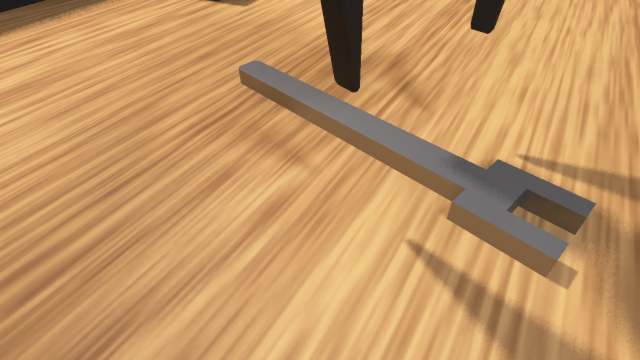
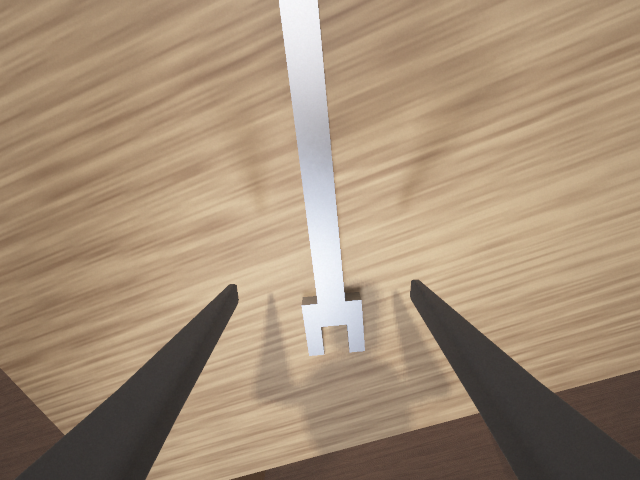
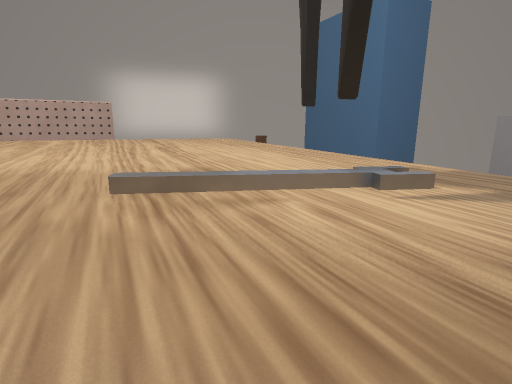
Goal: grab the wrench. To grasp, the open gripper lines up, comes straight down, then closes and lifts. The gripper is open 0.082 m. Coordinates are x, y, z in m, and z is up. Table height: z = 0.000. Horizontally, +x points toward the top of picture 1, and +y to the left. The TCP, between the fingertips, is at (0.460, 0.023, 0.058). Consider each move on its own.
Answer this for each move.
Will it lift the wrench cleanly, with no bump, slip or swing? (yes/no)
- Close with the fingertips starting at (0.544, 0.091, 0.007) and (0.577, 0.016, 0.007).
no
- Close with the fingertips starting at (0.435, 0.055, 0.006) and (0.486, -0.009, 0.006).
yes
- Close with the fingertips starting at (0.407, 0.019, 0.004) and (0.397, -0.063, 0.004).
no
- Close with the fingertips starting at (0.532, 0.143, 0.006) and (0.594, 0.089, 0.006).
no
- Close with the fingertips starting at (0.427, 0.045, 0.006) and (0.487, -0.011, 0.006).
yes
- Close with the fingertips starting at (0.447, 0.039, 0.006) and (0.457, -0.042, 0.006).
no
